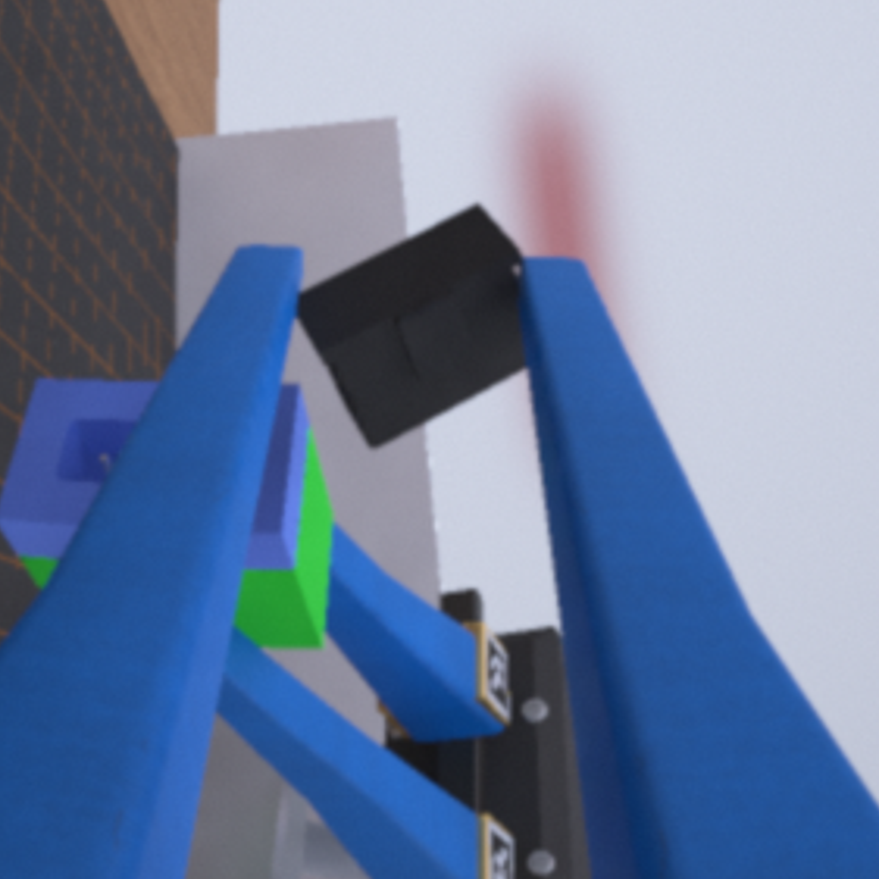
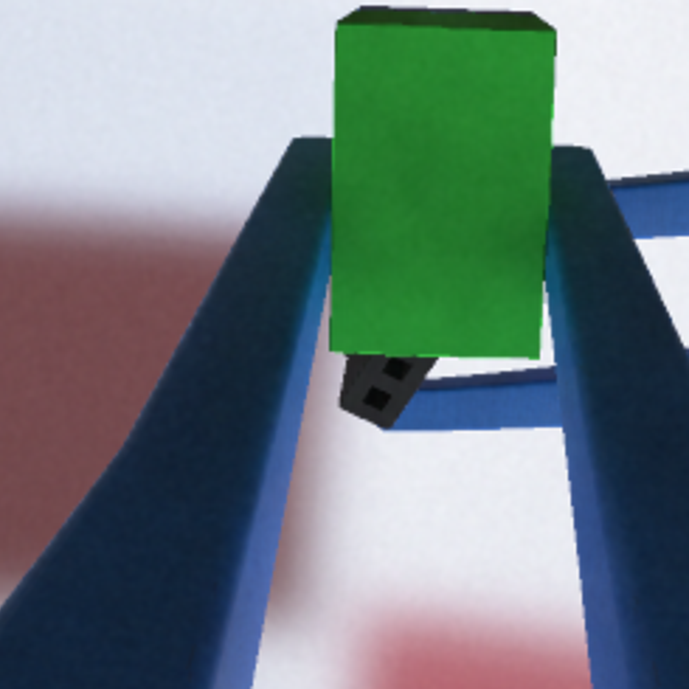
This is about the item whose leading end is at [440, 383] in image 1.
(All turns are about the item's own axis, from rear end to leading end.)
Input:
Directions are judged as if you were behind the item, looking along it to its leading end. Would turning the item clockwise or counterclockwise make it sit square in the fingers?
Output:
clockwise
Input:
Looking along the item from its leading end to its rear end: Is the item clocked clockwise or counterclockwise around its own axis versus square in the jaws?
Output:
clockwise
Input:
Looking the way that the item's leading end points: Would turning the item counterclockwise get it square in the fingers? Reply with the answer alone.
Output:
no
